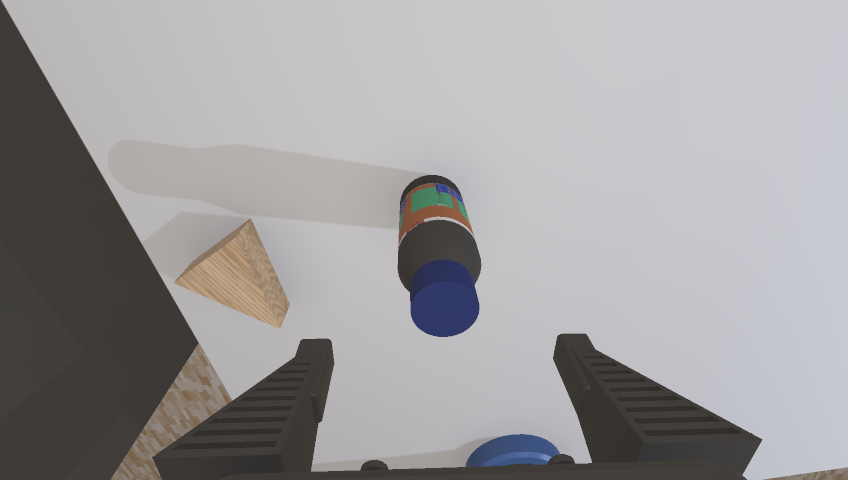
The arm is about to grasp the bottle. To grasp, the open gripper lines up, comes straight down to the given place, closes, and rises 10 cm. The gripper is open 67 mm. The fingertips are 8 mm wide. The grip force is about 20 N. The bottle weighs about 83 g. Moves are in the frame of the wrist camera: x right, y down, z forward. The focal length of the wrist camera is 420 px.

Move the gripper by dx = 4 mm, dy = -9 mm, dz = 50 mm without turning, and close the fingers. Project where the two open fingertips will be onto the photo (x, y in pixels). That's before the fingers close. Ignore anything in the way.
(367, 298) and (526, 295)

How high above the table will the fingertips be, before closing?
100 mm

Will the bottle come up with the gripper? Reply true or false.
true

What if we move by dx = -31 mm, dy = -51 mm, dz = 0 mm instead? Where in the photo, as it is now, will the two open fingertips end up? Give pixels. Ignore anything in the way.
(228, 181) and (451, 179)

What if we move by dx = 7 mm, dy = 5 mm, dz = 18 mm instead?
(364, 351) and (557, 347)
